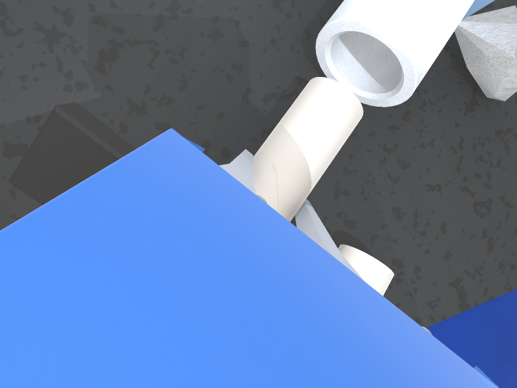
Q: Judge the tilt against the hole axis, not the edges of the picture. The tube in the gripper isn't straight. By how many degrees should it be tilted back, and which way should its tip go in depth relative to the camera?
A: 2°, tip away from the camera
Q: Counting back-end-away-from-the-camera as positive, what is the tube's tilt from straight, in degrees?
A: 2 degrees
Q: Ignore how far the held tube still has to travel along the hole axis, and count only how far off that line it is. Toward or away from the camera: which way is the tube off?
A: Away from the camera
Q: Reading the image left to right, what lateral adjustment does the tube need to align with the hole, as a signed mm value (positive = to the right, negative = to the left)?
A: +1 mm
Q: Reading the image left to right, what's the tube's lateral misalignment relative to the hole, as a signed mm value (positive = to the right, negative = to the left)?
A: -1 mm
